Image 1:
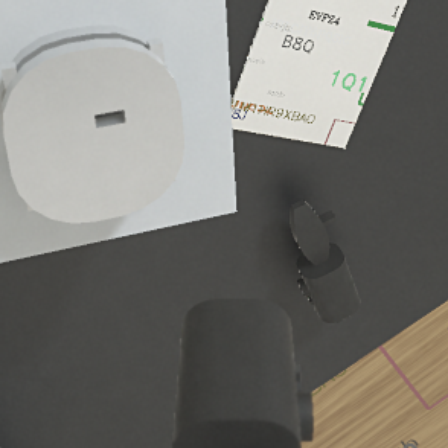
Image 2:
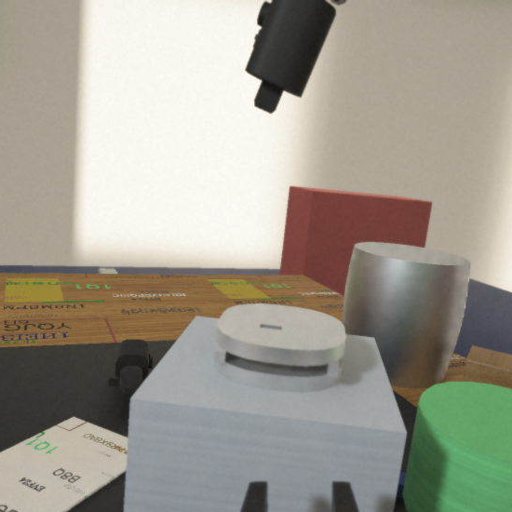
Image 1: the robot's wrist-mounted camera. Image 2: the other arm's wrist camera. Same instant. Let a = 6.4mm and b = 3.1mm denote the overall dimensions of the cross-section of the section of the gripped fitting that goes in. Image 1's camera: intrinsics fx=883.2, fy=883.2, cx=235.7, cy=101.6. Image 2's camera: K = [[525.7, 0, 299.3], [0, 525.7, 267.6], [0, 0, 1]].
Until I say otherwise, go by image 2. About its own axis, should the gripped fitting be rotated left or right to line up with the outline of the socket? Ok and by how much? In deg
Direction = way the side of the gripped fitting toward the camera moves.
Right, 3°

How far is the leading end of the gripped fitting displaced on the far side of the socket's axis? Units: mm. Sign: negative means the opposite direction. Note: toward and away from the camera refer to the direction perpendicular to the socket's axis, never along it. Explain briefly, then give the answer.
Image 2: tip at [262, 110], socket at [271, 326]
Image 1: tip at [236, 305], socket at [110, 118]
Let g be the gap along the axis, d the offset away from image 2's camera, and s the offset to the right in image 2
s ≈ -9.1 mm
In image 2 it looks 60.9 mm out along the axis: 0.95 g + 0.31 d + 0.01 s = 60.9
In image 1 it looks 35.8 mm out along the axis: 0.49 g + 0.86 d - 0.11 s = 35.8
Solving: g = 62.6 mm, d = 4.8 mm
Answer: 4.8

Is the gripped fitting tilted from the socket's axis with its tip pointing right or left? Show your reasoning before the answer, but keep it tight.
Tip at [262, 110]
20 mm back along its center line: [290, 41]
If it were straight, that would be at [270, 36]
The difference has a component of 20.9 px right
At about 3.61 px/mm, that's 20.9 / 3.61 = 5.8 mm
Its tail end leans asin(5.8 / 20) = 17° that way, so its tip points left
Answer: Left

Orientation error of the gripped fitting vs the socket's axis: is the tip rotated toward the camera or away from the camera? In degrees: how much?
Away, 3°

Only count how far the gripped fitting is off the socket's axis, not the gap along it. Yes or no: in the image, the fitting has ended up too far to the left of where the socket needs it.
Yes
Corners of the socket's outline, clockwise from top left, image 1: [94, 115], [124, 109], [125, 122], [96, 128]
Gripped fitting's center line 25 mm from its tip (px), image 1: [236, 424]
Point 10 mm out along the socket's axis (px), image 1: [118, 140]
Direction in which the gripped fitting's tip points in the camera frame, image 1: [0.00, -0.45, 0.89]
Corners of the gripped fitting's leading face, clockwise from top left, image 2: [254, 106], [270, 113], [271, 114], [255, 107]
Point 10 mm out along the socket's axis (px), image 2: [274, 294]
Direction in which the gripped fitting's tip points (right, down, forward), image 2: [-0.40, 0.89, 0.22]
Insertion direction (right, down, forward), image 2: [-0.12, 0.97, 0.19]
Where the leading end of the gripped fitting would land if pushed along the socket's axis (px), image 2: [241, 319]
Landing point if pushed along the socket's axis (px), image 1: [154, 127]
